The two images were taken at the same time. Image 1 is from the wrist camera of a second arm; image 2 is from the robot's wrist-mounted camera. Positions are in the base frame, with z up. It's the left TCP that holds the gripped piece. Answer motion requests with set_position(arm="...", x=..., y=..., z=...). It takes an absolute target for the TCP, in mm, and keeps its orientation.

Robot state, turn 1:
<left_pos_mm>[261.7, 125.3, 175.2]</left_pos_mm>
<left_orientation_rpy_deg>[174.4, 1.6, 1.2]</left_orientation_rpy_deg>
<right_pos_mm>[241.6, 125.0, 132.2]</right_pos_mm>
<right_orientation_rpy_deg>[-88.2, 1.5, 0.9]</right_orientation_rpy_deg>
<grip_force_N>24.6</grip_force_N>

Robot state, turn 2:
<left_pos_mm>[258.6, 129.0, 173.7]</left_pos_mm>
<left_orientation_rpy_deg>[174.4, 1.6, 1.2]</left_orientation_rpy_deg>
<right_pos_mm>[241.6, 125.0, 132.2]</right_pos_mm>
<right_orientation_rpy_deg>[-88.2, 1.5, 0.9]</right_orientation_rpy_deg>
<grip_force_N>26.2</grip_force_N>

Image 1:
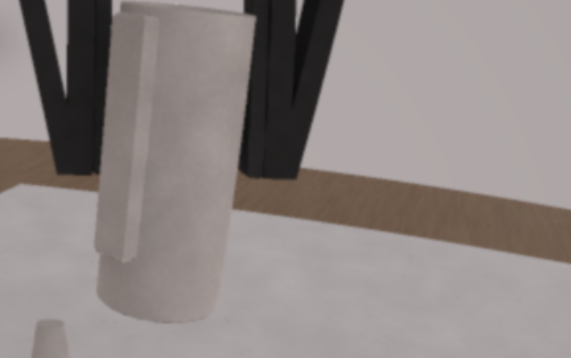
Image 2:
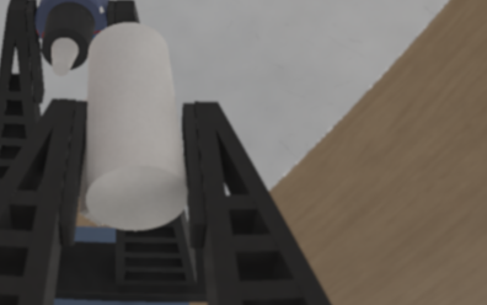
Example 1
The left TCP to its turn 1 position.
set_position(arm="left", x=261.7, y=125.3, z=175.2)
